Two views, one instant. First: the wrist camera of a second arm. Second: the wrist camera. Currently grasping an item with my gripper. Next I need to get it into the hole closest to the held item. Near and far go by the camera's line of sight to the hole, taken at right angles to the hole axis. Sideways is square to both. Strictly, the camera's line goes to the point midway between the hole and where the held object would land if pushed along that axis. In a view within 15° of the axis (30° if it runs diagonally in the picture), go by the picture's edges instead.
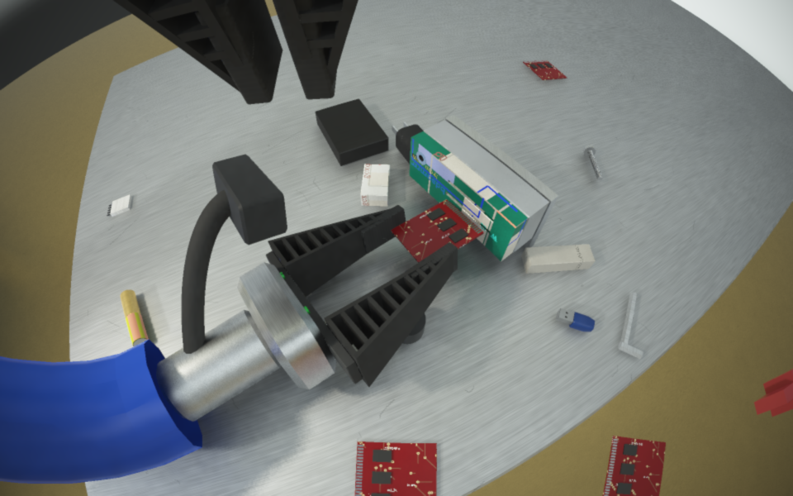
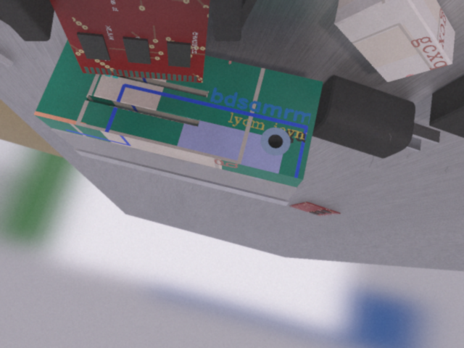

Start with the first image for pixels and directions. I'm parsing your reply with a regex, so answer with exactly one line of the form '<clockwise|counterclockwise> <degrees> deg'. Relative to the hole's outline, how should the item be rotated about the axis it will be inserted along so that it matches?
clockwise 14 deg
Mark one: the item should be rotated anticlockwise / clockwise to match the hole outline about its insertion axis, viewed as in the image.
clockwise
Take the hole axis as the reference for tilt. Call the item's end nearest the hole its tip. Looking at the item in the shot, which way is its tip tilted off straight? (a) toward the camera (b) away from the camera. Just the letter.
a
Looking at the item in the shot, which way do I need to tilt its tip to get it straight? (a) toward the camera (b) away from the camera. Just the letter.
b
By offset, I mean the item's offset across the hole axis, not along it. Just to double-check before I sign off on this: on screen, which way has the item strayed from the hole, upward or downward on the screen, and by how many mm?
Downward, 1.0 mm
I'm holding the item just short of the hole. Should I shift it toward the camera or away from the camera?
I should shift it away from the camera.
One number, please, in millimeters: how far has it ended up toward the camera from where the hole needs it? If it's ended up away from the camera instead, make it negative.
+1.8 mm
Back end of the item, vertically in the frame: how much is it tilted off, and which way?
3°, up
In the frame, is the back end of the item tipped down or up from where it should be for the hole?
up
